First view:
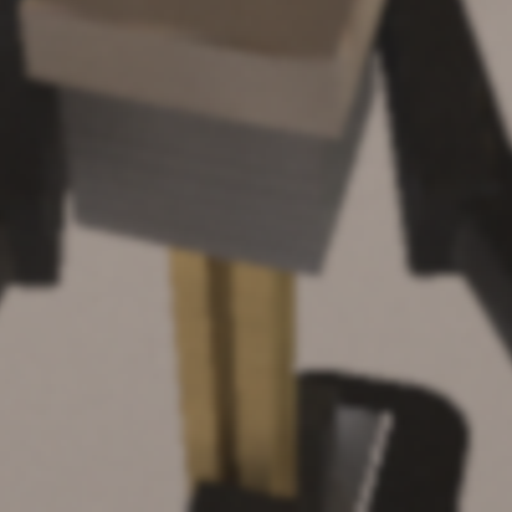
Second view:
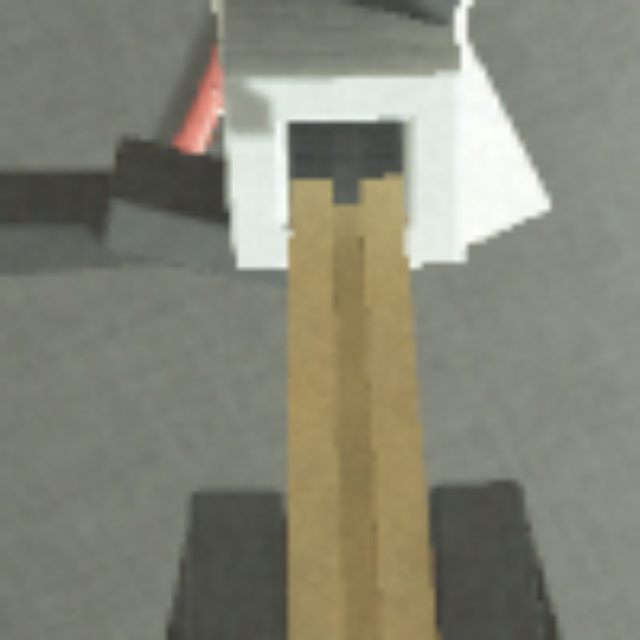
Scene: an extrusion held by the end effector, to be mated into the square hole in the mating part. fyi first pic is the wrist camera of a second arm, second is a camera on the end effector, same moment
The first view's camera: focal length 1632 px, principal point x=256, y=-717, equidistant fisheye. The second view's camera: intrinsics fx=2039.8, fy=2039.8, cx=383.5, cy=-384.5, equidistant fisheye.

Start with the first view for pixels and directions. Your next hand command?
It's lined up and straight, so guide it straight in.
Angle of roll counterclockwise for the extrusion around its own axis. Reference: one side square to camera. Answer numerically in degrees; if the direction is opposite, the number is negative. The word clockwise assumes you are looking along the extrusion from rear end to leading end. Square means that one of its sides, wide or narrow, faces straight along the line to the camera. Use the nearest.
17
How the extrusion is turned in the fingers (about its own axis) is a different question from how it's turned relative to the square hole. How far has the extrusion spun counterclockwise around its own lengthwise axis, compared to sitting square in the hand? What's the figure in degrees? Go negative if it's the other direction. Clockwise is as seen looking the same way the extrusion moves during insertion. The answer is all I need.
0
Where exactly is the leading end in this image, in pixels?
x=233, y=219
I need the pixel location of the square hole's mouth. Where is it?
x=230, y=166
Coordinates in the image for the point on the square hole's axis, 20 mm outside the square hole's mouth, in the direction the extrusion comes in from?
x=233, y=289
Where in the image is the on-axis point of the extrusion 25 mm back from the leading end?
x=237, y=358
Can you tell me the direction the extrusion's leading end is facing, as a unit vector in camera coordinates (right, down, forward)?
[-0.01, -0.95, -0.32]
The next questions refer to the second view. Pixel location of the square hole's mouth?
x=344, y=174
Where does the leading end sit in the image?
x=347, y=223
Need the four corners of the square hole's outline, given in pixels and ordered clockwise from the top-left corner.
x=283, y=127, x=402, y=123, x=404, y=220, x=288, y=223
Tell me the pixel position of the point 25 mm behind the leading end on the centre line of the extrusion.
x=353, y=400
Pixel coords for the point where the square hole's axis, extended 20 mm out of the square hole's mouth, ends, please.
x=348, y=302
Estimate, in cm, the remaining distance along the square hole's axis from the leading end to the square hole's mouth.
0.83 cm
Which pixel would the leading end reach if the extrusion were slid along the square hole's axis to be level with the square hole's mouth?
x=345, y=173
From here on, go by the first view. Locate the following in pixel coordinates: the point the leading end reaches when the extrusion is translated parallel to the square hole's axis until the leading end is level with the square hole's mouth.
x=231, y=165
